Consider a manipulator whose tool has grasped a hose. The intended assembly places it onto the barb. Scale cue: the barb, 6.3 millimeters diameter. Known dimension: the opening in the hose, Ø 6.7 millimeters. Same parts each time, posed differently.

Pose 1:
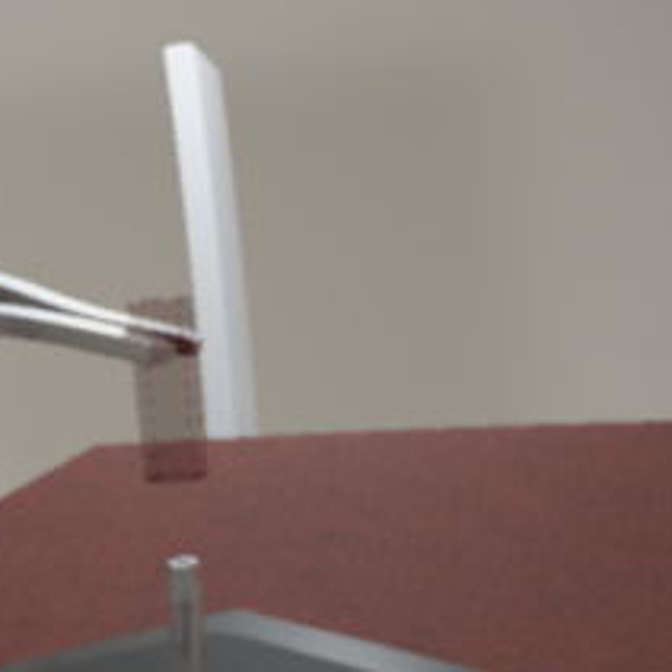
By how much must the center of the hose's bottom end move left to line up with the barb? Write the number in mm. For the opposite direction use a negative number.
-0.1
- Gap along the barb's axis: 15.0 mm

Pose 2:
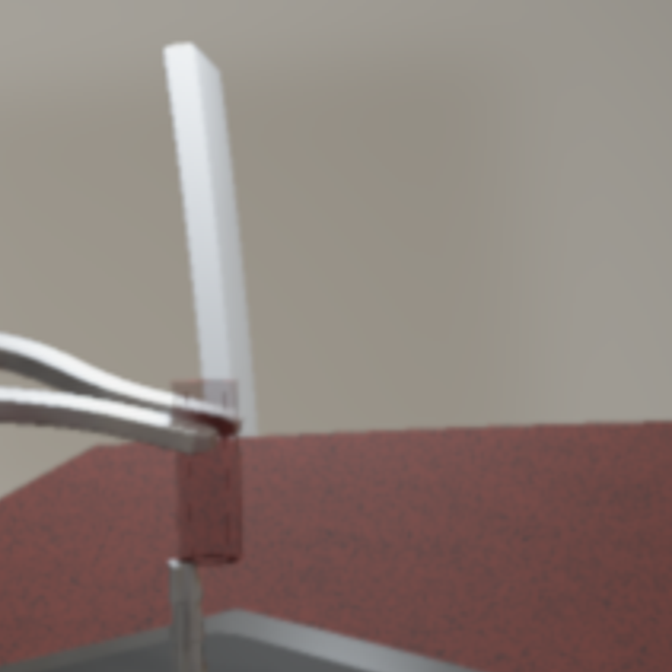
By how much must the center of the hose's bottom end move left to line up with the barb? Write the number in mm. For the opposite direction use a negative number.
4.9
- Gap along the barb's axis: 0.4 mm

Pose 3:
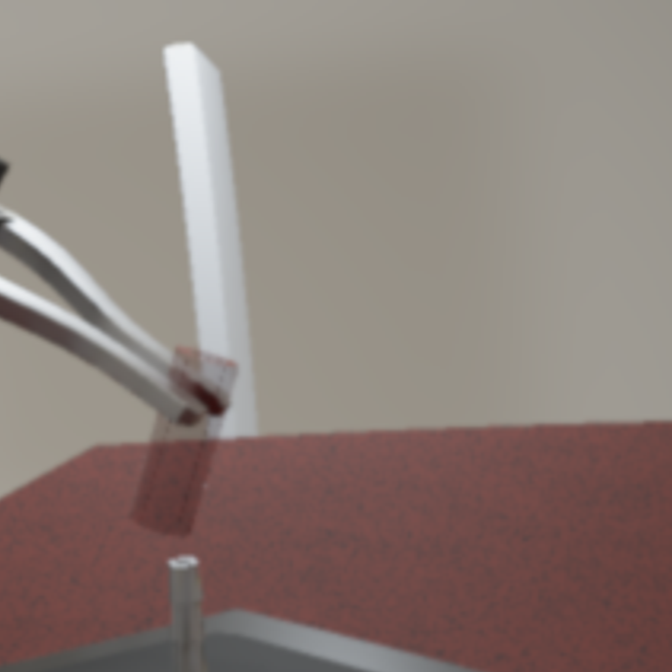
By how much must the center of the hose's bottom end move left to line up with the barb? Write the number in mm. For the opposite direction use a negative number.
-3.8
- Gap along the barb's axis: 6.5 mm

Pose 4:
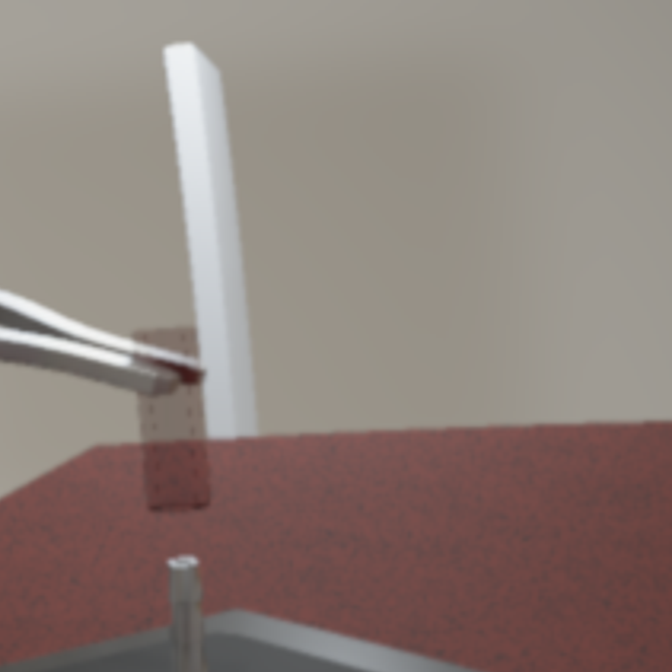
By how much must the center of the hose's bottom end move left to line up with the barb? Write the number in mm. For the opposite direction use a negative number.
-0.1
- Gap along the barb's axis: 9.8 mm

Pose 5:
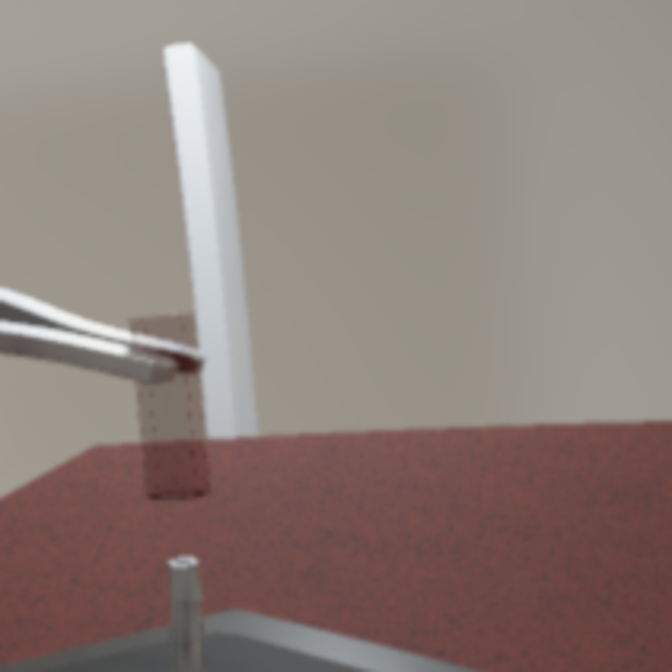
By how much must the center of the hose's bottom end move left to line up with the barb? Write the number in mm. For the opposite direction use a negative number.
0.0
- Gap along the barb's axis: 11.9 mm

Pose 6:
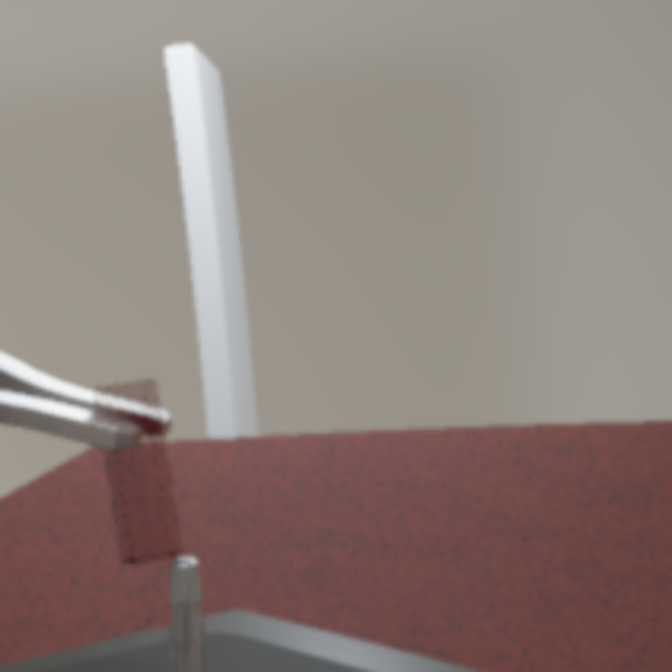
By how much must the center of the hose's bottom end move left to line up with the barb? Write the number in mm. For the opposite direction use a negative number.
-5.5
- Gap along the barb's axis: 0.7 mm

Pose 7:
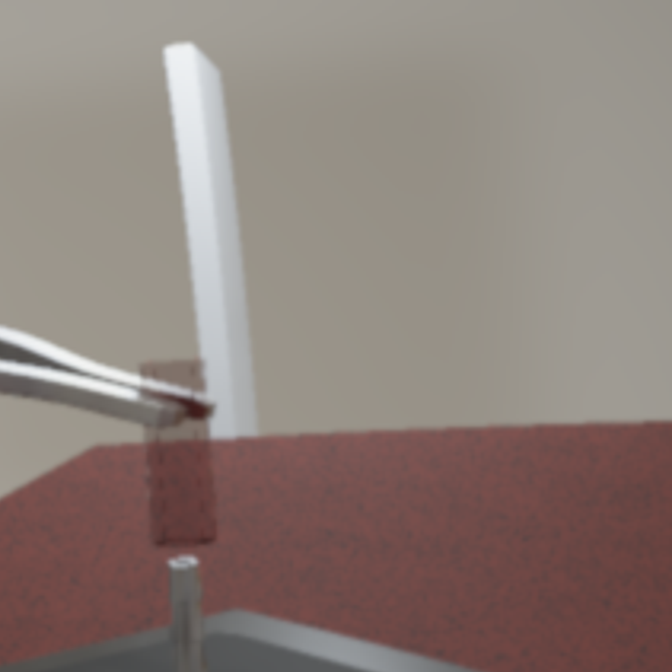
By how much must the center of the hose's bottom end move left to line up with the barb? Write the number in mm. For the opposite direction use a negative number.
0.5
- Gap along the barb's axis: 4.3 mm

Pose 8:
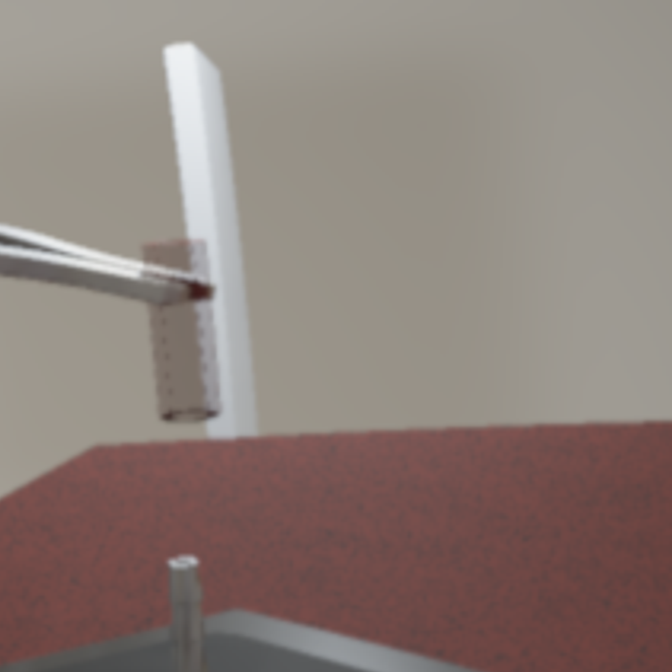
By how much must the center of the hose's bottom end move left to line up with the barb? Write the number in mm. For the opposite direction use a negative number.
3.3
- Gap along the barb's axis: 24.7 mm
